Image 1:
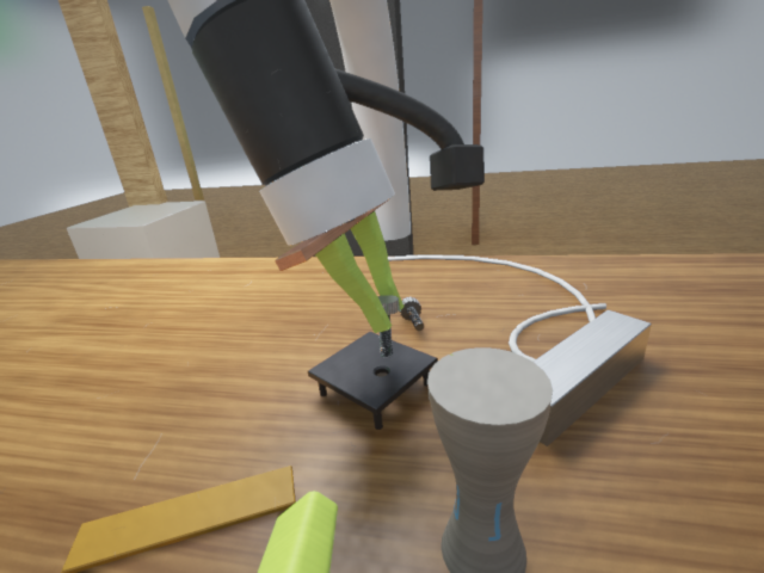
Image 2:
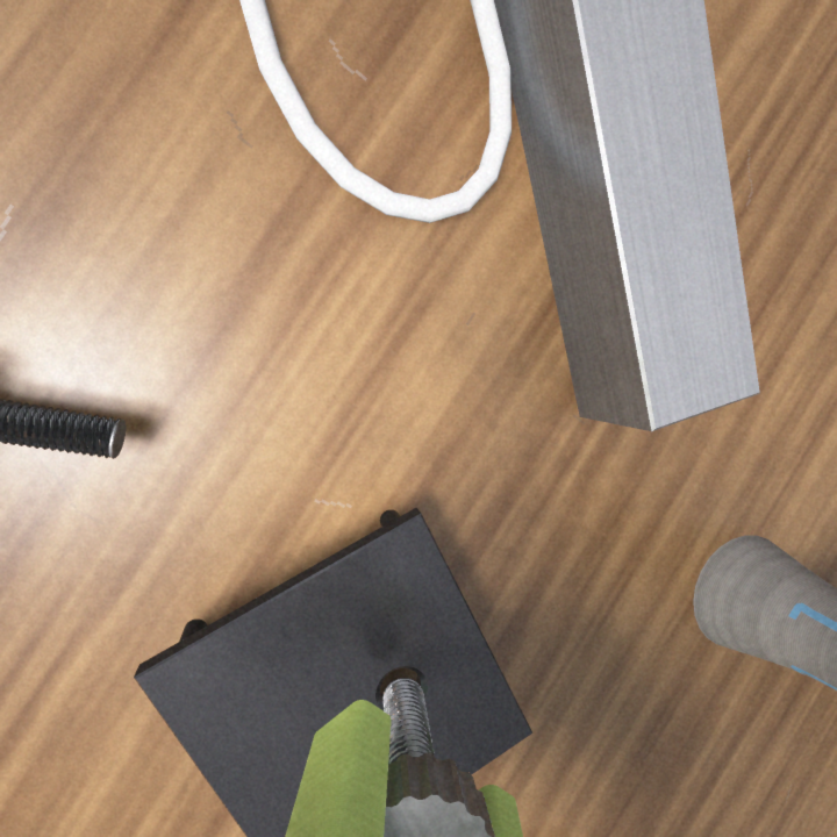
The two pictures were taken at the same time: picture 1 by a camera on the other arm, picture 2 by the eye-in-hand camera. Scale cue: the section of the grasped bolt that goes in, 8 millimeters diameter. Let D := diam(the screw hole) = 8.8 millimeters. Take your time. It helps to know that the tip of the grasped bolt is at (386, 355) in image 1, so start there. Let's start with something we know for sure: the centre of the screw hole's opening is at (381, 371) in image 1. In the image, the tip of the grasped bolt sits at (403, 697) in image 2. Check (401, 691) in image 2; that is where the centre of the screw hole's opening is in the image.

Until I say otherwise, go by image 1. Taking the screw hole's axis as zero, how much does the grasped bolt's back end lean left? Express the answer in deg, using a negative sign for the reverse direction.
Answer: -1

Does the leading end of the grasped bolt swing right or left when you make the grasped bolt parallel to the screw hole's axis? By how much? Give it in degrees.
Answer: 1° right

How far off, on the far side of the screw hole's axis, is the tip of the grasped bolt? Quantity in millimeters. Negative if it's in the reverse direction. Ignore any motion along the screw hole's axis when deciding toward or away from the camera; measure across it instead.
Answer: 3.3

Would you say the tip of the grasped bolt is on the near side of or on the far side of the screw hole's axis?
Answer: far side

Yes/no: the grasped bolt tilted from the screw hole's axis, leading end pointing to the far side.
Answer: no

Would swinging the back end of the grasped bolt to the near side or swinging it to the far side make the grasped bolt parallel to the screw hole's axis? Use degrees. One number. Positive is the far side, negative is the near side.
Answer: -10
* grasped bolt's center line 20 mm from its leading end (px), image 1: (384, 324)
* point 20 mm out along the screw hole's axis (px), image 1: (378, 343)
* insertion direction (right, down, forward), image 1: [0.08, 0.91, 0.41]
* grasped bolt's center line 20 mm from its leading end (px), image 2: (411, 774)
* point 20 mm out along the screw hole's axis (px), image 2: (427, 765)
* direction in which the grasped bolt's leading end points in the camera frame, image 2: [-0.09, -0.04, 1.00]
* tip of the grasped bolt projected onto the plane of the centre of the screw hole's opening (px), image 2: (393, 669)
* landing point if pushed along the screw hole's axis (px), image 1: (388, 367)

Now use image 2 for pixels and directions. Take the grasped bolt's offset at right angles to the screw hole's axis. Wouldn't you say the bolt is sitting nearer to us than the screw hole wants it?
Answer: Yes

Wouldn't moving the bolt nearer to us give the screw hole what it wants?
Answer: No
